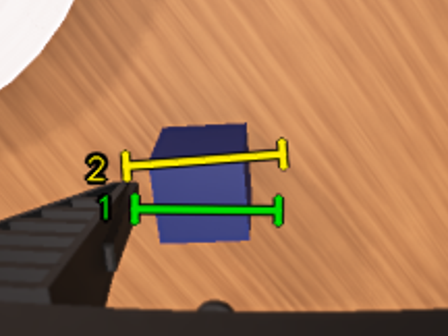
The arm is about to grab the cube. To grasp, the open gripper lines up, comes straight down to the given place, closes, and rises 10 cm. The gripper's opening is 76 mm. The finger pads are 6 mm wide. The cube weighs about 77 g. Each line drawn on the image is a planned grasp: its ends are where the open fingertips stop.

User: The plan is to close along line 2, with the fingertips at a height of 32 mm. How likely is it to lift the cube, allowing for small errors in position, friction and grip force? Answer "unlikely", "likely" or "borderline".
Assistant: likely
